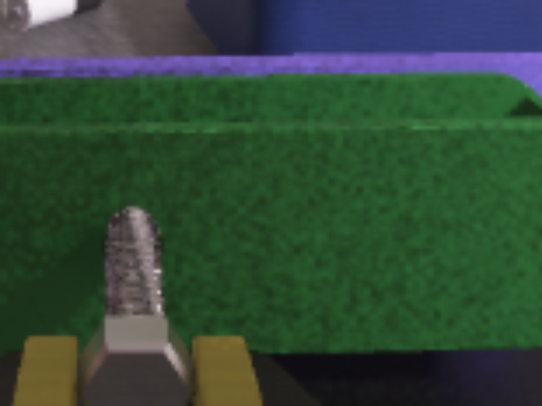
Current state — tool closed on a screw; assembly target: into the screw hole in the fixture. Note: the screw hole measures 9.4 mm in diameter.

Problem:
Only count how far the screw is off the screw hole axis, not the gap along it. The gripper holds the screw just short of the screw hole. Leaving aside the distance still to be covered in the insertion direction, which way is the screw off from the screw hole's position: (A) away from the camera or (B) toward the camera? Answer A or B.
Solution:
B
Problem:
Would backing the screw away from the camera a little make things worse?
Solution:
No
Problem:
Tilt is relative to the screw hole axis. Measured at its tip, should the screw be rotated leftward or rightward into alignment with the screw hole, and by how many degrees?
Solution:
Leftward, 3°
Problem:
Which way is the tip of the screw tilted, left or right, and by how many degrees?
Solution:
Right, 3 degrees
